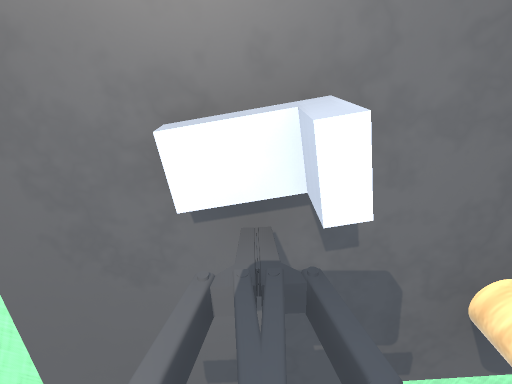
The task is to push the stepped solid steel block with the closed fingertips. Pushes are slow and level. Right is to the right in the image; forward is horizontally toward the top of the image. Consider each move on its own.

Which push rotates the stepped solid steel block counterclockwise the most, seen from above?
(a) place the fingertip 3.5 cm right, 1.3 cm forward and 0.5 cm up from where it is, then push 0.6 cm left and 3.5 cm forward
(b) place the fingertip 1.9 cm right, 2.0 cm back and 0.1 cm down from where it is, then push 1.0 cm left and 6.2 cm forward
(a)

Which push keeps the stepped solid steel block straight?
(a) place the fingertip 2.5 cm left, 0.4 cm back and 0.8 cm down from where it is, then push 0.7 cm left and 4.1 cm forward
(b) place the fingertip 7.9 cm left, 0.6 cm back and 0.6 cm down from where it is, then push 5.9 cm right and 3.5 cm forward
(b)

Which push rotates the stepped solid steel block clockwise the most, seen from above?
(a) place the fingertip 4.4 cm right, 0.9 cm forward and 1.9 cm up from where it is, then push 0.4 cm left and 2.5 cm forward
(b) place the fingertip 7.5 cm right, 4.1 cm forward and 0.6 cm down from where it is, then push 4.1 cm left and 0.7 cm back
(b)

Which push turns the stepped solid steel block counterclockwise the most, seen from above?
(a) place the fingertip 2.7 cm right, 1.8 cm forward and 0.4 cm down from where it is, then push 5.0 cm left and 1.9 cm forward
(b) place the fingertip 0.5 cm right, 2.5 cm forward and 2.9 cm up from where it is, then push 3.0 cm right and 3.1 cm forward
(b)

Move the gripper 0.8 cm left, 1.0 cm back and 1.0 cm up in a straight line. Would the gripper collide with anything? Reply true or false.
false

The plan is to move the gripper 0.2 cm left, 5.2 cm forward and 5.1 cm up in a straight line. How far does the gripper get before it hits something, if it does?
All the way
